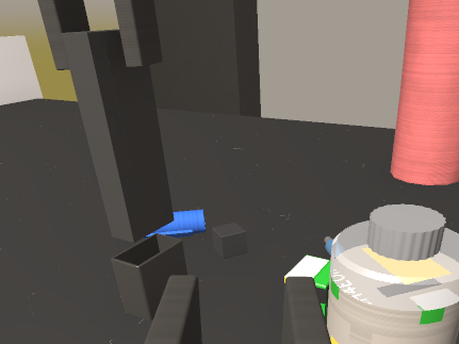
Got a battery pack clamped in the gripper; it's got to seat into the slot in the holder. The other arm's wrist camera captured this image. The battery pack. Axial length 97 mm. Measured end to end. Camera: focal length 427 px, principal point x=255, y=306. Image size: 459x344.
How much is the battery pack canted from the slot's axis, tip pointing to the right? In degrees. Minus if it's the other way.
0

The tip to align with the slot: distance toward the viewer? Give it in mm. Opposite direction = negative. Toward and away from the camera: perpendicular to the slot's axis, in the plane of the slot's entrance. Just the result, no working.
0.8

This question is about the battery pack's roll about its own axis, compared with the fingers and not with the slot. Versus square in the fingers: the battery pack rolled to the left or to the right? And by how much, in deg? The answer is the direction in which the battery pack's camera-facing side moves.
Left, 22 deg
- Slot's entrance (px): x=147, y=248
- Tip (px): x=144, y=228
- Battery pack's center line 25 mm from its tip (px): x=135, y=186
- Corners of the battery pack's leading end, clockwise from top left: x=112, y=236, x=153, y=215, x=174, y=220, x=134, y=242
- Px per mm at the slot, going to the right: 1.7
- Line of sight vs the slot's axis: 65 deg
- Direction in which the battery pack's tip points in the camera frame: [0.04, 0.82, 0.56]
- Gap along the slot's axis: 12.7 mm
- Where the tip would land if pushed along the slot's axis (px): x=148, y=248
